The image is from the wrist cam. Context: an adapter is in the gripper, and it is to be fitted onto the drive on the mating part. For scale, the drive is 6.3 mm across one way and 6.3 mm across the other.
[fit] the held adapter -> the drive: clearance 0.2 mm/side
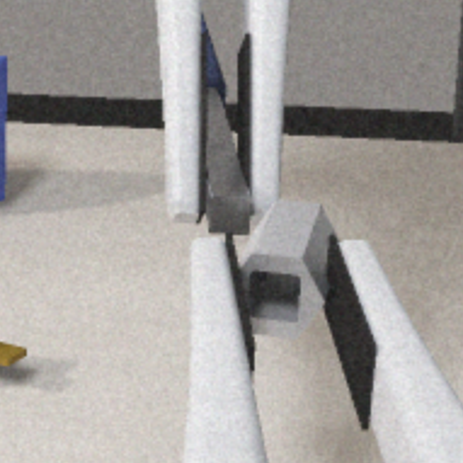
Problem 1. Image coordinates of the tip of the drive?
[230, 215]
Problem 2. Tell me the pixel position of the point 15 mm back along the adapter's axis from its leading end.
[284, 270]
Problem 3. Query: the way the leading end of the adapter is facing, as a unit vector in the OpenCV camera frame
[0.27, -0.24, 0.93]
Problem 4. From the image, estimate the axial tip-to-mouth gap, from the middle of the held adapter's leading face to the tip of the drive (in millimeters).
6.9 mm
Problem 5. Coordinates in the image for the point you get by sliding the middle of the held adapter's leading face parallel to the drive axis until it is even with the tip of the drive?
[290, 220]
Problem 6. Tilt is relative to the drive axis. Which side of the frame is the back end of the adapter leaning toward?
Left
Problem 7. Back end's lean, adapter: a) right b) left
b
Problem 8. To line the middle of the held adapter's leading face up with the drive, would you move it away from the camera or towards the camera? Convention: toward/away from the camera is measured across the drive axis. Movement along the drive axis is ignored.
Towards
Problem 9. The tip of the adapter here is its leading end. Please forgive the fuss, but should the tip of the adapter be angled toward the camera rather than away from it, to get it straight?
Yes
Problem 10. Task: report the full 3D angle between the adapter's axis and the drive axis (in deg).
15.0°
